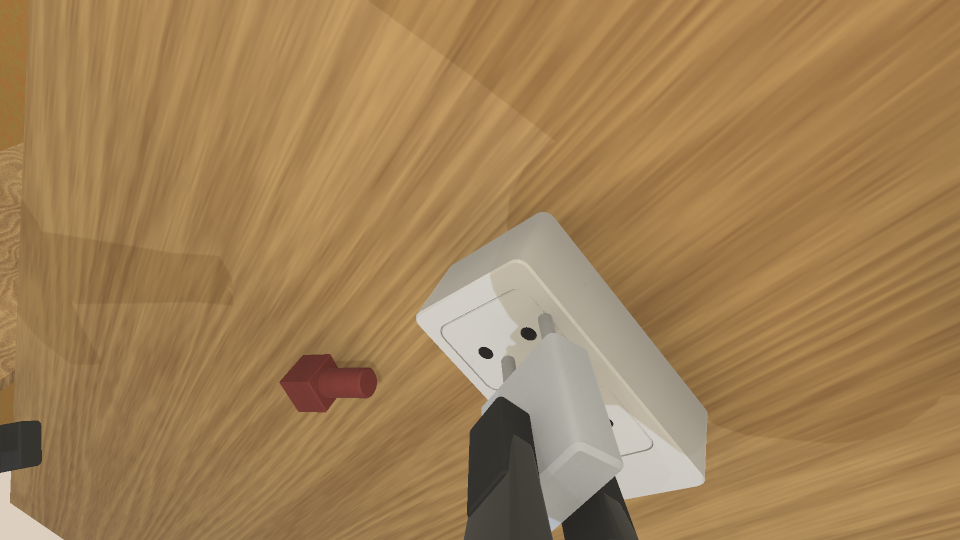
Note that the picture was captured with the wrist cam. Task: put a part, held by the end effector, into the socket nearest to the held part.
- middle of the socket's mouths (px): [506, 343]
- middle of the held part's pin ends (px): [525, 339]
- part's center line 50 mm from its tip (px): [548, 472]
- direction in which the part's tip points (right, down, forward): [-0.03, -0.50, 0.86]
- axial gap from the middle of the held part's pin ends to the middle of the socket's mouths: 3.4 mm
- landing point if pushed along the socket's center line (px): [529, 332]

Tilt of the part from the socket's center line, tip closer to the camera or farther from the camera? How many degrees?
farther, 11.6°

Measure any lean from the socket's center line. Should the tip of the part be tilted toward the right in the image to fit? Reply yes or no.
yes

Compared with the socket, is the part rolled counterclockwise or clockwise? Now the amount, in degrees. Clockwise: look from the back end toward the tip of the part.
counterclockwise, 14.5°

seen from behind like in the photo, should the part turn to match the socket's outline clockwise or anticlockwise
clockwise

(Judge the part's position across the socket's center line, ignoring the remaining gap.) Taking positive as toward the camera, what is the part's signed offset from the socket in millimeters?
+8.7 mm

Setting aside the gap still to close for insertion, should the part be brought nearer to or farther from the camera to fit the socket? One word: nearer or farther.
farther

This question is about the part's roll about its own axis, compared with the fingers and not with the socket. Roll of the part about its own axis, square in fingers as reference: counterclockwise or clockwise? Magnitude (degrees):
counterclockwise, 1.3°
